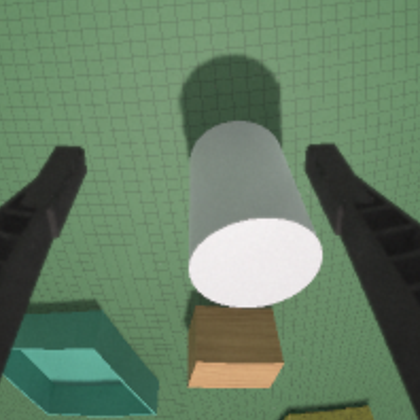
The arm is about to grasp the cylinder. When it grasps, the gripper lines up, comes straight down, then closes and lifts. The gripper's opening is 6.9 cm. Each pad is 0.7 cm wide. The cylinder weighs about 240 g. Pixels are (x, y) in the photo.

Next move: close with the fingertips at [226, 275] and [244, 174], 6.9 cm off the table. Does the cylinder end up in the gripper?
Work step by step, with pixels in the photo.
Way in: clear.
The fingers overlap it by 2.8 cm from their tips.
Width at the pads: 5.8 cm
Once gripped, the pads press on it about 10° from head-on.
Weight: about 240 g
Center of mass: [244, 206], 0.7 cm horizontally from the middle of where it's gripped
The pads can hold that.
Answer: Yes
